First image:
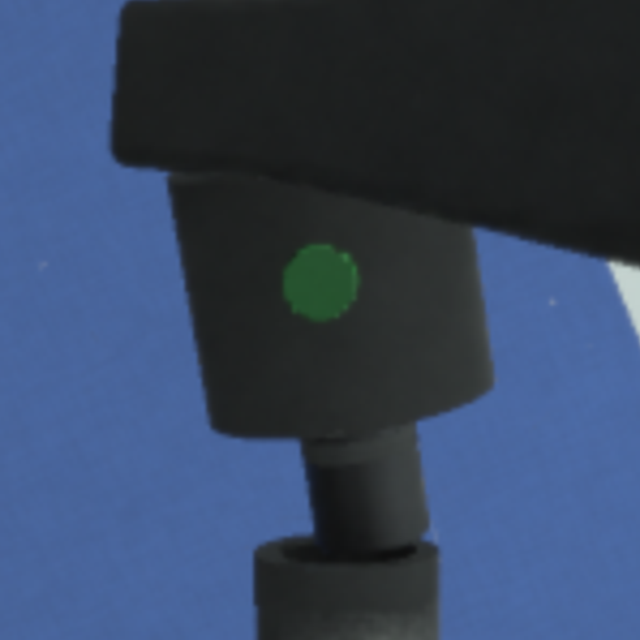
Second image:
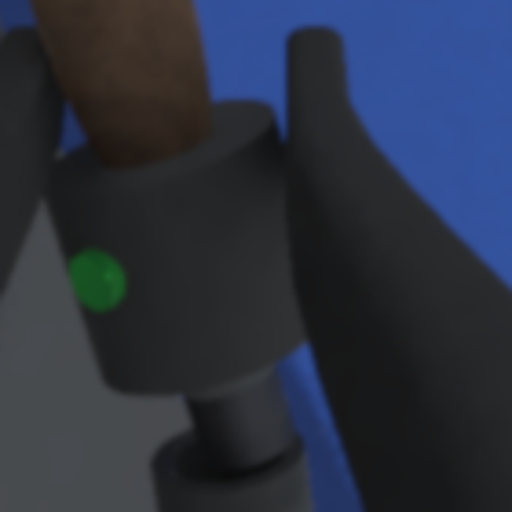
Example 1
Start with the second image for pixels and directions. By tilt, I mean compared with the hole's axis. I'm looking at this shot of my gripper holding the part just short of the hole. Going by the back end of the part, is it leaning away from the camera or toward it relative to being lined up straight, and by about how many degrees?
Away from the camera, 2°
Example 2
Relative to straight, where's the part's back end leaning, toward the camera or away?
It's leaning away from the camera.
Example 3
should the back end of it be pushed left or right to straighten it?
right
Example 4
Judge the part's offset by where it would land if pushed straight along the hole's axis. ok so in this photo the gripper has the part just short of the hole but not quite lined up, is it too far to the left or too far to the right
too far to the right
